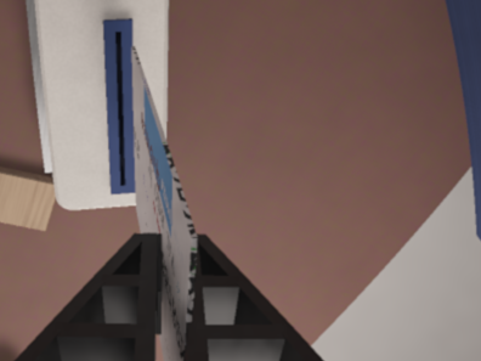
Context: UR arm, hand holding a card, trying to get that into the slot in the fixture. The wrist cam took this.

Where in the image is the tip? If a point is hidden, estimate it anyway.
[135, 132]

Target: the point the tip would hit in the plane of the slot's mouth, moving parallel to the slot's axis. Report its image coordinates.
[131, 113]

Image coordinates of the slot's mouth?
[120, 113]

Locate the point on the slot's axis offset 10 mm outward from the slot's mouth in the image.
[123, 127]

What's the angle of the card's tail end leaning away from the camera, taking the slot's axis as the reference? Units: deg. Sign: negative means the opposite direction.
0

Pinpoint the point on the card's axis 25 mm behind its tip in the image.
[145, 175]

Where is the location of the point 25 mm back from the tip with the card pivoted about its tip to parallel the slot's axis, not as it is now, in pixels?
[145, 175]

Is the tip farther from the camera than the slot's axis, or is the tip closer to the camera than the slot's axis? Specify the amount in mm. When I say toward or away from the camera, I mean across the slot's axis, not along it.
1 mm farther

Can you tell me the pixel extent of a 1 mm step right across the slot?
3.2

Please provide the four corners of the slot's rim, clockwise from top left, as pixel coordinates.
[115, 33], [121, 33], [125, 184], [120, 184]

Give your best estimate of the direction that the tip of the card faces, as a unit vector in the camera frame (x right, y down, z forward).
[-0.12, -0.67, 0.73]

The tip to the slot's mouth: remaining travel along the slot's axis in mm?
13 mm
